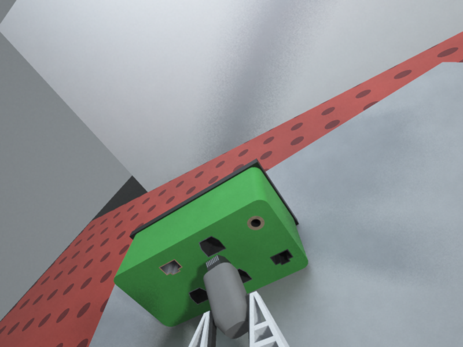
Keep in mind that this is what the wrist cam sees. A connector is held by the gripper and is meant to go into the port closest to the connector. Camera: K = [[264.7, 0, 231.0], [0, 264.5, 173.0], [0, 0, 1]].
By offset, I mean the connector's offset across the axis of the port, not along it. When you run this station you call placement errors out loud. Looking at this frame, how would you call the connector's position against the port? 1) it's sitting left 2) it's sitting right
2

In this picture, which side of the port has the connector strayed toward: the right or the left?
It has strayed toward the right.

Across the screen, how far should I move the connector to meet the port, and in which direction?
4 mm to the left

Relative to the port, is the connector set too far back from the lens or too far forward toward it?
Too far back from the lens, 4 mm.

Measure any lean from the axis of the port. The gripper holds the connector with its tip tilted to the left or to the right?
The tip is tilted to the left.

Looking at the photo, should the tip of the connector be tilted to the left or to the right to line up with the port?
To the right.

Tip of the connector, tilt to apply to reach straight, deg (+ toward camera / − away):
-4°

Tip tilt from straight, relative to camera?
4° toward the camera.
